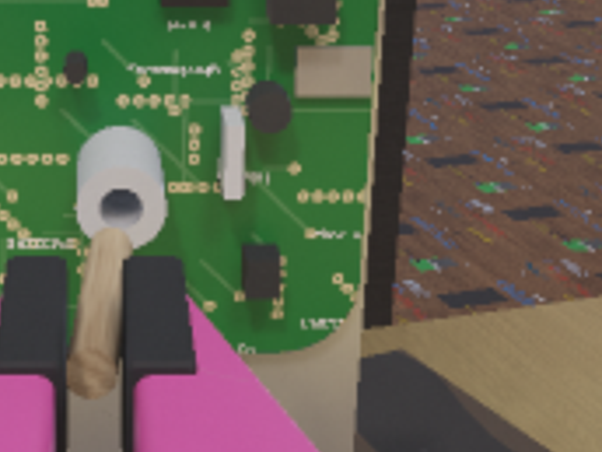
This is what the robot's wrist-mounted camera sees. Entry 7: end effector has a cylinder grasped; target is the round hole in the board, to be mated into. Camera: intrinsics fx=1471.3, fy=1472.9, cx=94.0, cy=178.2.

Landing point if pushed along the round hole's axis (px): (110, 228)
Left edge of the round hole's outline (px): (99, 209)
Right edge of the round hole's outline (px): (142, 207)
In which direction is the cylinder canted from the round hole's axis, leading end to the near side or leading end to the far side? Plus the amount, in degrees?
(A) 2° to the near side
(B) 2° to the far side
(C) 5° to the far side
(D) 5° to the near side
C
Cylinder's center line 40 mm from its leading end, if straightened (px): (115, 405)
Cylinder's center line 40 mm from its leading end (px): (91, 371)
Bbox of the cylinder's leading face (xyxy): [89, 227, 132, 267]
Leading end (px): (111, 247)
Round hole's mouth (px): (121, 208)
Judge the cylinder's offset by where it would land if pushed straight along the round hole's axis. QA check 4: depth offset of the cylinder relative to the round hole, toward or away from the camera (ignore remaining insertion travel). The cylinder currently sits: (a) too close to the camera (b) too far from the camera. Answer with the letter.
b
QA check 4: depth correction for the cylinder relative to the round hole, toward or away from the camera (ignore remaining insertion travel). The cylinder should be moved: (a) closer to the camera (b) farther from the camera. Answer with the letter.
a
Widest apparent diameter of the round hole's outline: 43 px
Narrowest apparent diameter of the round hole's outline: 40 px
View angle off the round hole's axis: 22°
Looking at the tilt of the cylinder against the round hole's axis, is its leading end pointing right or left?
Right
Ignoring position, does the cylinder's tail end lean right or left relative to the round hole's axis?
Left
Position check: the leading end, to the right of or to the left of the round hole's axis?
Left
